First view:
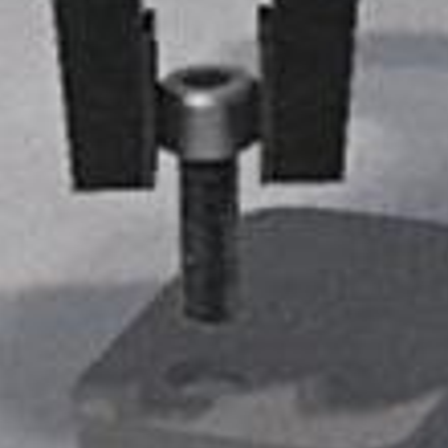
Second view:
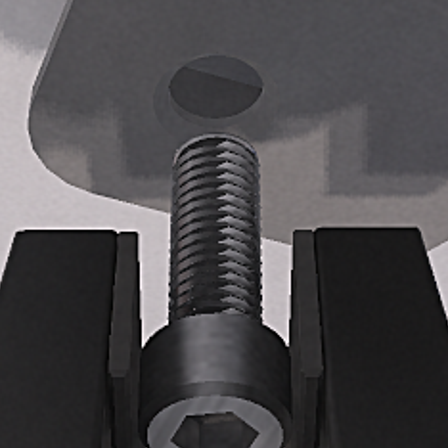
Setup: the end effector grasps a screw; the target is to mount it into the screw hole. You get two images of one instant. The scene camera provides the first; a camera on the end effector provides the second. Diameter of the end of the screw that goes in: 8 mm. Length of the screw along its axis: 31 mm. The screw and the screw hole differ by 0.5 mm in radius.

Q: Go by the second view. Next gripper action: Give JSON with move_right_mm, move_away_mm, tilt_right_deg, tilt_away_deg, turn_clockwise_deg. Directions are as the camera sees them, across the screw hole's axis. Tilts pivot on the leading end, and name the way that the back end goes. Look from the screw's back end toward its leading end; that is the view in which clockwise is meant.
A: {"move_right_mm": 0.0, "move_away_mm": 0.3, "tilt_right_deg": 0, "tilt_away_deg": 0, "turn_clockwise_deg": 0}
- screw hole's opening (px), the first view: (211, 376)
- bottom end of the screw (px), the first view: (210, 315)
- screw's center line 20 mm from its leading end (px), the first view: (208, 164)
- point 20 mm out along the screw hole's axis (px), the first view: (209, 228)
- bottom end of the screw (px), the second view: (215, 161)
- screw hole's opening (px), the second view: (215, 102)
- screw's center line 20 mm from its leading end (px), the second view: (215, 332)
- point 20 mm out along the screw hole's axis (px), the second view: (215, 261)
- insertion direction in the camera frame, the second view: [0.06, -0.81, 0.58]
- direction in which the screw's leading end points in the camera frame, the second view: [0.06, -0.81, 0.58]
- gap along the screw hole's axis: 8.2 mm
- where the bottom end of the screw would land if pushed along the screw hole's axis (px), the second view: (215, 99)
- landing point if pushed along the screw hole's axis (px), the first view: (211, 375)
